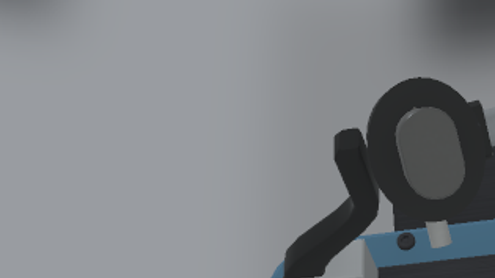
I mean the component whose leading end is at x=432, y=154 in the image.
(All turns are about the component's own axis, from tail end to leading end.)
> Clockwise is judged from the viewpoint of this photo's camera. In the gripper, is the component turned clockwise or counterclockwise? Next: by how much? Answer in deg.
6 degrees counterclockwise

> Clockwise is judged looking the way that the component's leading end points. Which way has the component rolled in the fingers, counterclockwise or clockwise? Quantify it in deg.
6 degrees clockwise

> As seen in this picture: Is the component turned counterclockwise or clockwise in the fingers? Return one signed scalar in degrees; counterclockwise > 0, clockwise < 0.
+6

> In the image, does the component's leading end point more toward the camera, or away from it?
toward
